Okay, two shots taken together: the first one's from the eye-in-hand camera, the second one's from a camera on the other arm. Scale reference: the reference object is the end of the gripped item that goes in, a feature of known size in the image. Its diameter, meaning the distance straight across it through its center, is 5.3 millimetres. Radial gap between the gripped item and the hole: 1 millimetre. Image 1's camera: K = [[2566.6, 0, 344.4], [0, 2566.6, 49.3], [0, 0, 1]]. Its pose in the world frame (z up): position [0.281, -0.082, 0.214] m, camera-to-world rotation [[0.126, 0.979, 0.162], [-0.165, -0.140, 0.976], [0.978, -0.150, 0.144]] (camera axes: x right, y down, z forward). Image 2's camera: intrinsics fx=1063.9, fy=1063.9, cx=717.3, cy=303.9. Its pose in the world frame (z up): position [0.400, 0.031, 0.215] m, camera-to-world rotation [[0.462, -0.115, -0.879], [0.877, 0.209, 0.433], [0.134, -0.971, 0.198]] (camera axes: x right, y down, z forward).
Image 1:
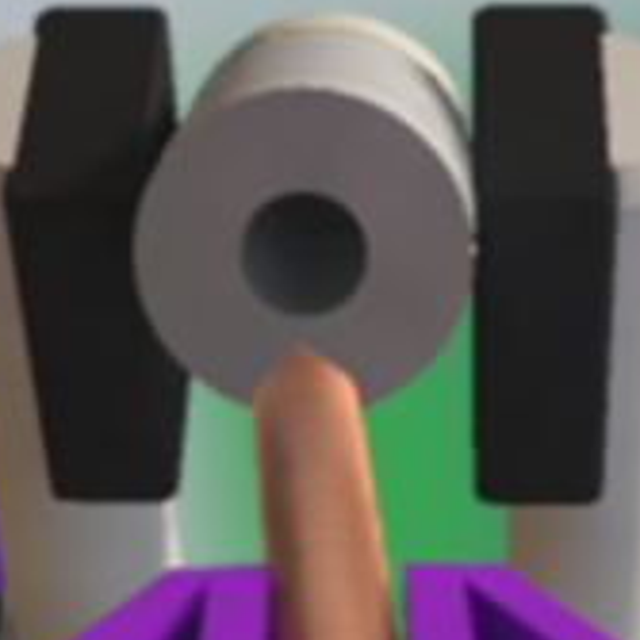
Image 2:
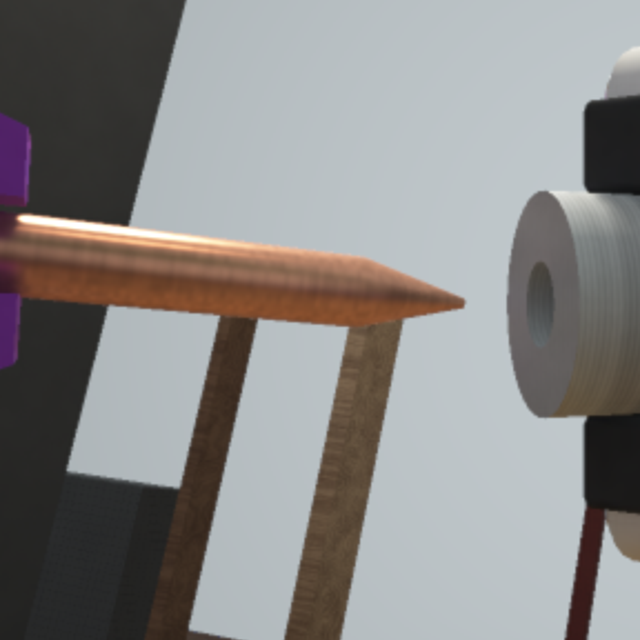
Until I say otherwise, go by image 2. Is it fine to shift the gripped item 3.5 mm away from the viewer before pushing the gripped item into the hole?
No. Swing the gripped item's back end 6 degrees toward the bottom of the picture and 4 degrees away from the viewer, pivoting on its tip. Then make that move, and guide it straight in.
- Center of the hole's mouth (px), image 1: (303, 254)
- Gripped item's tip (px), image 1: (297, 351)
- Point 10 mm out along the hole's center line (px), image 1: (292, 301)
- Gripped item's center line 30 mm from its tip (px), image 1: (328, 606)
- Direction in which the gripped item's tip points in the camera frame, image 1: [-0.06, -0.24, 0.97]
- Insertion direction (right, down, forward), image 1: [0.04, -0.17, 0.98]
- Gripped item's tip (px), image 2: (463, 303)
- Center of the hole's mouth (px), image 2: (539, 304)
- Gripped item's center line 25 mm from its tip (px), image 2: (91, 263)
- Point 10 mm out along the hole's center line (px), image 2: (418, 304)
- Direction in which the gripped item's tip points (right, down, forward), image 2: [0.84, 0.10, 0.53]
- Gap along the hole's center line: 7.3 mm
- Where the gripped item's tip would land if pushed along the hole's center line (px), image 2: (553, 303)
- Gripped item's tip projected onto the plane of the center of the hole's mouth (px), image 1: (305, 314)
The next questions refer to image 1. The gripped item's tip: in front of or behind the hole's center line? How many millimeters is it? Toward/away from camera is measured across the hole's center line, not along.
Behind, 3.4 mm
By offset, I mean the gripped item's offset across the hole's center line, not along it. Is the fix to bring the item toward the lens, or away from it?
Toward the lens, 3.4 mm.
